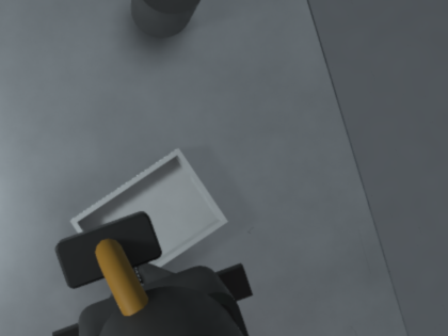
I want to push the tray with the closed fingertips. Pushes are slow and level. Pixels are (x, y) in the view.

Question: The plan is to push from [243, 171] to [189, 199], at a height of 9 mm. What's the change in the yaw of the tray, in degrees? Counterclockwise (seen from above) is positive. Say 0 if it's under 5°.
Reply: 0
